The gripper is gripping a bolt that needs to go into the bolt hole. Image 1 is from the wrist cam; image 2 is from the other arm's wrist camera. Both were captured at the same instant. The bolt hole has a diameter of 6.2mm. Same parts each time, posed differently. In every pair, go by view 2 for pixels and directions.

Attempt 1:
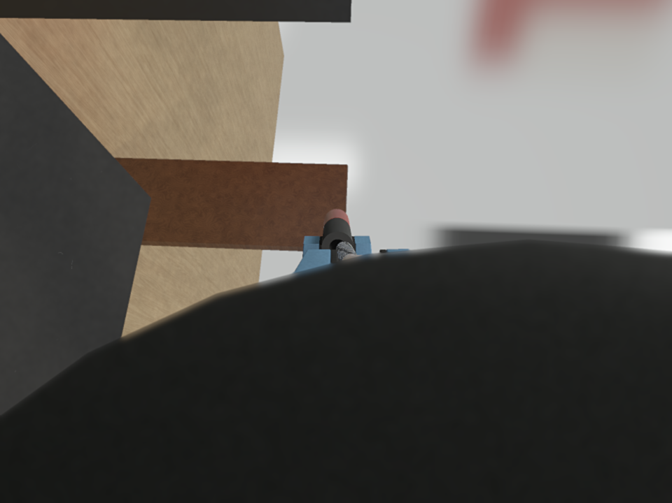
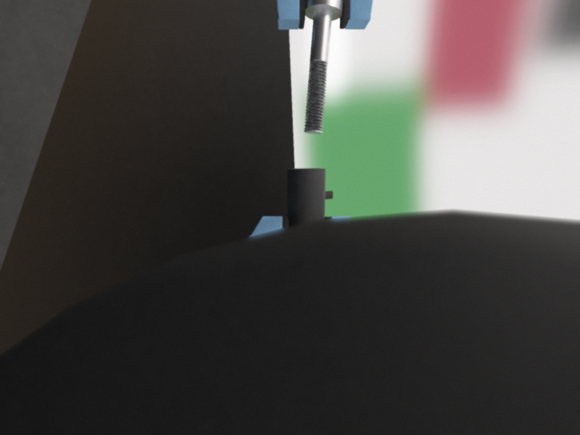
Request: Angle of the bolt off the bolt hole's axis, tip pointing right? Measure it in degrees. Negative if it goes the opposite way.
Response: -4
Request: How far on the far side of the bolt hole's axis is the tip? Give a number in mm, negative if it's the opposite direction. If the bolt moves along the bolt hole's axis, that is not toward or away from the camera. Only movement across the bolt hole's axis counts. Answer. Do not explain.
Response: 2

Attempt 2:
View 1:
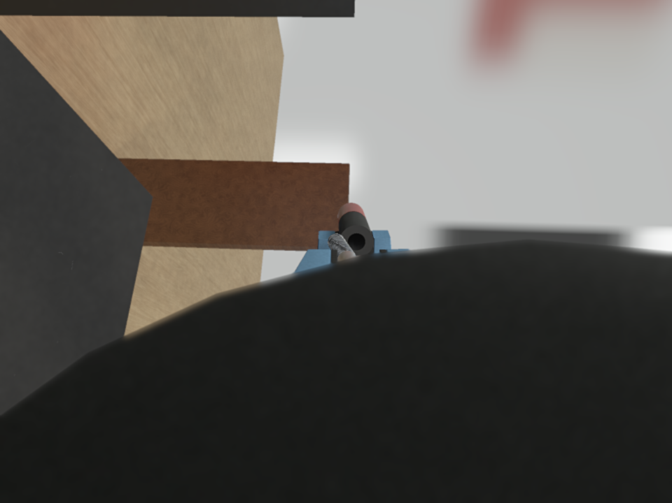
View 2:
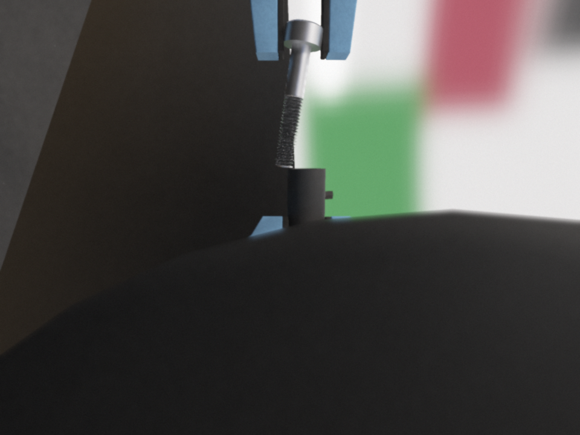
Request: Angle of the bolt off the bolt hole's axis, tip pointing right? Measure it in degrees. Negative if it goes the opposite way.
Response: -9
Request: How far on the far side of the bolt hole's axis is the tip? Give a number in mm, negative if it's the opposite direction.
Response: 0
